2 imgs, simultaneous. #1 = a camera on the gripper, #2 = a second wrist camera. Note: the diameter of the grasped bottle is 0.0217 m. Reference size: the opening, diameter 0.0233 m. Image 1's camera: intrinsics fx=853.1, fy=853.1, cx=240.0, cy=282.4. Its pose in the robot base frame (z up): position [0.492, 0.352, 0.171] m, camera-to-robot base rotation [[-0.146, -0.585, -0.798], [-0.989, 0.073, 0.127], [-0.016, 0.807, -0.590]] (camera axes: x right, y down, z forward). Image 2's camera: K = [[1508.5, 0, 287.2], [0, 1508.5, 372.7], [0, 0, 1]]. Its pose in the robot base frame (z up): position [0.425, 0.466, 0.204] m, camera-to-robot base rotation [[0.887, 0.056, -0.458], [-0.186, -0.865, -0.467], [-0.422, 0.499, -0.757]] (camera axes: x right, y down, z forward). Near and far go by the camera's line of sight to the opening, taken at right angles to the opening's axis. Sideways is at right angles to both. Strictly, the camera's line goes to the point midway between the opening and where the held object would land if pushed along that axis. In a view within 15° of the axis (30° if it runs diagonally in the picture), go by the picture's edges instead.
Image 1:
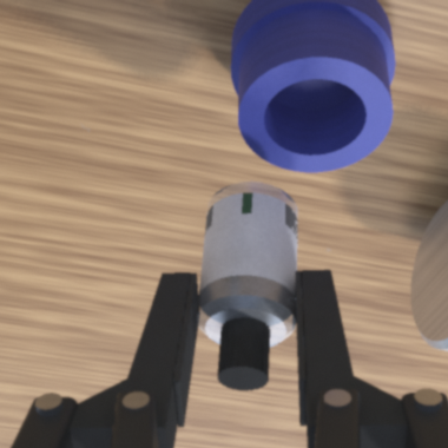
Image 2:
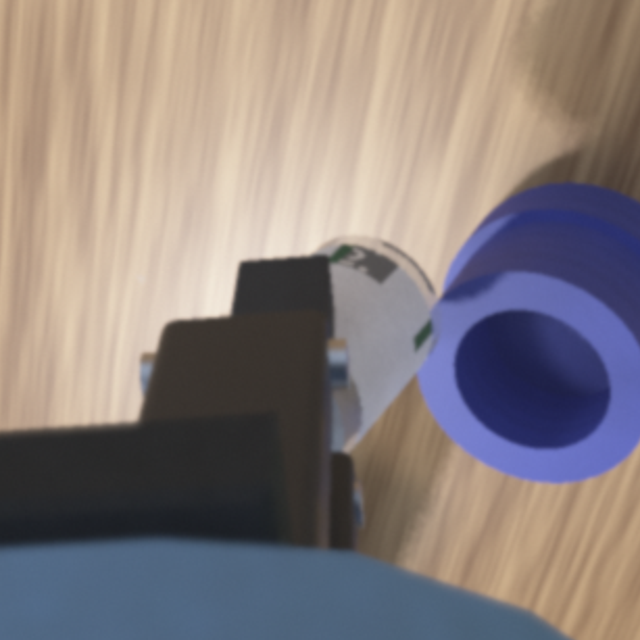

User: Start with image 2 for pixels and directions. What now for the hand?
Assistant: Tilt the grasped bottle's back end 3° right, pivoting on its leading end. Shift the grasped bottle 24.6 mm right and 2.1 mm to the far side. Then push it straight in.
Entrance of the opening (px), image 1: [315, 119]
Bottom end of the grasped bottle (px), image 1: [252, 205]
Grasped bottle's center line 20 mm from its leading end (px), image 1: [249, 273]
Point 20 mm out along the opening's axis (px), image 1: [318, 183]
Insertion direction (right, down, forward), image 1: [0.02, -0.81, 0.59]
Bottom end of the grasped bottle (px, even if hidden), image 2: [374, 301]
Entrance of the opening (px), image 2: [530, 381]
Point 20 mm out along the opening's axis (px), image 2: [485, 456]
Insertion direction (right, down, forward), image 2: [0.42, -0.50, 0.76]
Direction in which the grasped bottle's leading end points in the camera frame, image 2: [0.45, -0.46, 0.76]
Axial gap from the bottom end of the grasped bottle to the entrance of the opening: 8.4 mm
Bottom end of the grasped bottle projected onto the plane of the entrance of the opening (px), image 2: [396, 273]
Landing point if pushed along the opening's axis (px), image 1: [253, 179]
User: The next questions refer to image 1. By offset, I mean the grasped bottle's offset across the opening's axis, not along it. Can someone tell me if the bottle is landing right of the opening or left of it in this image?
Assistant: It's landing left of it.
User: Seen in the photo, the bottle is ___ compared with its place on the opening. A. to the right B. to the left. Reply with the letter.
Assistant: B
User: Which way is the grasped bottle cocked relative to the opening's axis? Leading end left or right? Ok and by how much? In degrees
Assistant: Right, 2°
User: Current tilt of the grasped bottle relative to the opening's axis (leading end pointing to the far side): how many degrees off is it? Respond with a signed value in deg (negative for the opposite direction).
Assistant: -2
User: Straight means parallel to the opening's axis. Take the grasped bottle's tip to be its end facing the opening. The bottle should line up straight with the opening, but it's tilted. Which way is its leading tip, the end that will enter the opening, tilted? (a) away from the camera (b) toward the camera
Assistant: b
